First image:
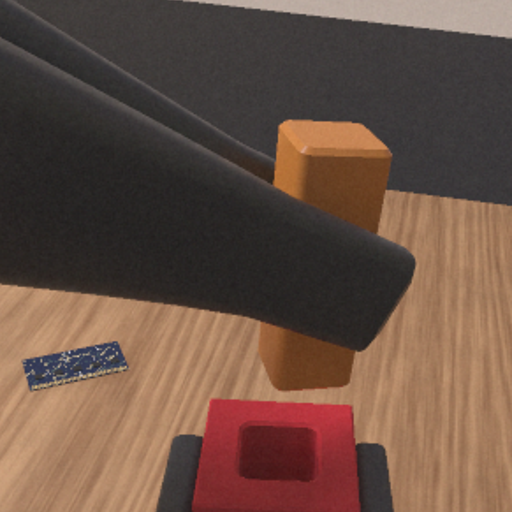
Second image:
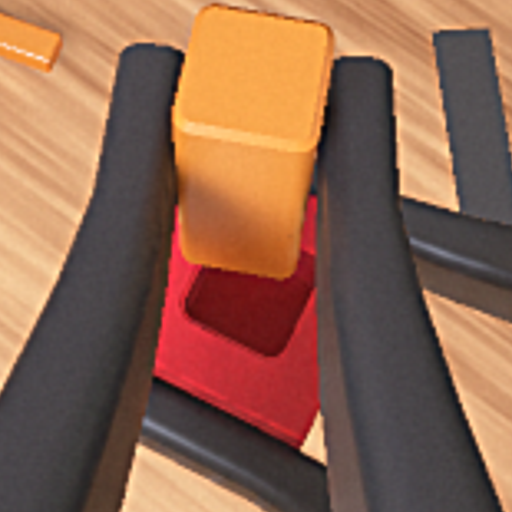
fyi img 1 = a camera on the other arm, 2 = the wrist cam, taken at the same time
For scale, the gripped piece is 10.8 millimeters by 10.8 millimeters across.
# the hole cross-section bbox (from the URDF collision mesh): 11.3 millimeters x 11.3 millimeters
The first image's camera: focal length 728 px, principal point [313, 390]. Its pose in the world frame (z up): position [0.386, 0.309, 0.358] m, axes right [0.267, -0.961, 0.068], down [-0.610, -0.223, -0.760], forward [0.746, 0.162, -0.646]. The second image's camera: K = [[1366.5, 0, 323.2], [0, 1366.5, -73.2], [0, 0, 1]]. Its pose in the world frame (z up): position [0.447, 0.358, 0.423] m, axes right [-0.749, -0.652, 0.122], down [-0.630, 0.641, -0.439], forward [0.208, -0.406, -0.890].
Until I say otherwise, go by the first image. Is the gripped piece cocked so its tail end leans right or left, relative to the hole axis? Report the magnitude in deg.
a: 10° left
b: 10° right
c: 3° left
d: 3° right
d
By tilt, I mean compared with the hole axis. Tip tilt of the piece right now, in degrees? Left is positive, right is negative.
+3°
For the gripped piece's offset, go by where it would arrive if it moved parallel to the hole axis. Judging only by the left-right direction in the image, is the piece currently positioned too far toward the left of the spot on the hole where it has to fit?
No
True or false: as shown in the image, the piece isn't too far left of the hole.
True
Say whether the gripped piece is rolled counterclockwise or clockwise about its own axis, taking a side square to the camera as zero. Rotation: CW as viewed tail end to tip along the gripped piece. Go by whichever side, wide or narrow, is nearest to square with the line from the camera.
Counterclockwise
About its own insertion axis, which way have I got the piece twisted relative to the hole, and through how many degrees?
Counterclockwise, through 16 degrees.
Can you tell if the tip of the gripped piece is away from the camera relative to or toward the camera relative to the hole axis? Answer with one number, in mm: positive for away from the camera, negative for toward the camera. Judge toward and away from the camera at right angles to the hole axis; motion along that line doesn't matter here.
+2.9
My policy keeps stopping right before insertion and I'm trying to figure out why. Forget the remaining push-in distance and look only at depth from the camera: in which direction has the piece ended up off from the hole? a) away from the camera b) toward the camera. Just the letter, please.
a
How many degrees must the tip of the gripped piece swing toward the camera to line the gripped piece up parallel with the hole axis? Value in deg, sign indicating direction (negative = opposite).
-4
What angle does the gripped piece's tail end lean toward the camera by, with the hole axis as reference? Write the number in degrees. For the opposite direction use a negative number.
-4
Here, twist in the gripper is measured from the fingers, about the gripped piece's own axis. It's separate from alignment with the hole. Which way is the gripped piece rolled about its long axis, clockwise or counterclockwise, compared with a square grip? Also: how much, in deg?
Clockwise, 7°
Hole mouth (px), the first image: [279, 449]
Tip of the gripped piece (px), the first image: [302, 369]
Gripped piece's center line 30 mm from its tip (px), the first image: [333, 150]
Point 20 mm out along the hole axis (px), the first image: [284, 336]
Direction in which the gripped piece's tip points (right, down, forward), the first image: [-0.12, 0.81, 0.58]
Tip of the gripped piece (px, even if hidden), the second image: [246, 217]
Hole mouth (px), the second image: [253, 285]
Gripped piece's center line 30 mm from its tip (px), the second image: [255, 82]
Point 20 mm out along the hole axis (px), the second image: [266, 236]
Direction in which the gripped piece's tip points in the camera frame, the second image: [-0.07, 0.52, 0.85]
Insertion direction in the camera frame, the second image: [-0.10, 0.45, 0.89]
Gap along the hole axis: 12.7 mm
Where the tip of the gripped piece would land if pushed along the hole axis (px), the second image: [240, 249]
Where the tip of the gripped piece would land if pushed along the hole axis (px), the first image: [297, 437]
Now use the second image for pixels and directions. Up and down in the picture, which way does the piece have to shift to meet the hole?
Down
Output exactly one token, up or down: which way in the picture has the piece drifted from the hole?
up
